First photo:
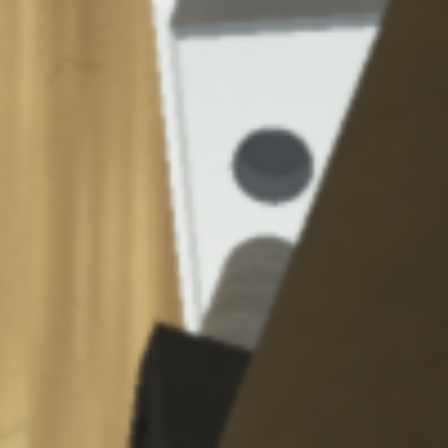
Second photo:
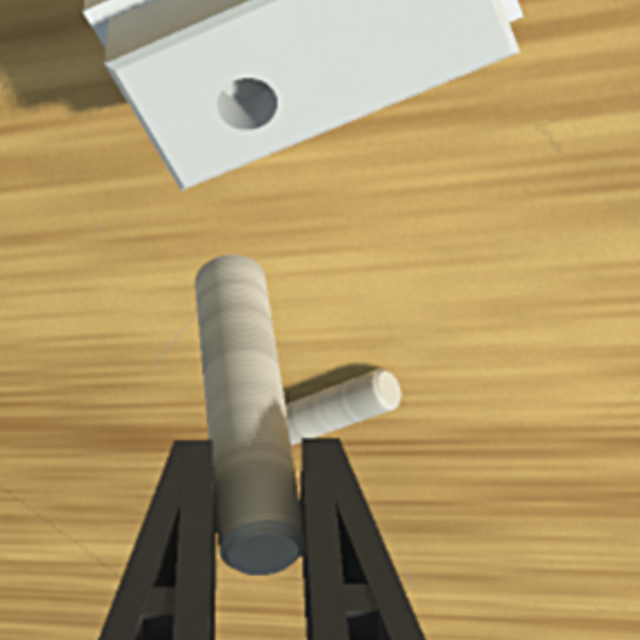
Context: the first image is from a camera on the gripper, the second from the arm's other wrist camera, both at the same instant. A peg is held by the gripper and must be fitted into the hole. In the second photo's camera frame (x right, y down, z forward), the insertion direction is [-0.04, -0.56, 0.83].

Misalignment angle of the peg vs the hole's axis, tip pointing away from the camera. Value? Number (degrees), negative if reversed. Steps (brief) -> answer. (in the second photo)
Tip at (229, 276)
30 mm back along its center line: (256, 499)
If it were straight, that would be at (241, 484)
The difference has a component of 17.2 px further from the camera
At about 7.62 px/mm, that's 17.2 / 7.62 = 2.3 mm
Its rear end leans asin(2.3 / 30) = 4° that way, so its tip points nearer to the camera
So: -4

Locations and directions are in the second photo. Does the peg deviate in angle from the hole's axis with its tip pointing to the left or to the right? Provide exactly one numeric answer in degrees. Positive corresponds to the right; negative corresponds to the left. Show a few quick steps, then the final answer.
Tip at (229, 276)
30 mm back along its center line: (256, 499)
If it were straight, that would be at (241, 484)
The difference has a component of 14.3 px to the right
At about 11.07 px/mm, that's 14.3 / 11.07 = 1.3 mm
Its rear end leans asin(1.3 / 30) = 2° that way, so its tip points to the left
So: -2
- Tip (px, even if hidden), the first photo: (270, 275)
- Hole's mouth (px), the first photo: (273, 166)
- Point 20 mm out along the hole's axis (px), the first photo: (264, 242)
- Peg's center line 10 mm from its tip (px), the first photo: (254, 329)
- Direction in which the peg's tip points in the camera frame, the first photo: [0.13, -0.41, 0.90]
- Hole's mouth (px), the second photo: (247, 104)
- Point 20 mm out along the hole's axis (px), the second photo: (255, 190)
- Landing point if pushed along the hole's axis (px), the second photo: (219, 106)
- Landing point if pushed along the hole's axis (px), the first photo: (284, 131)
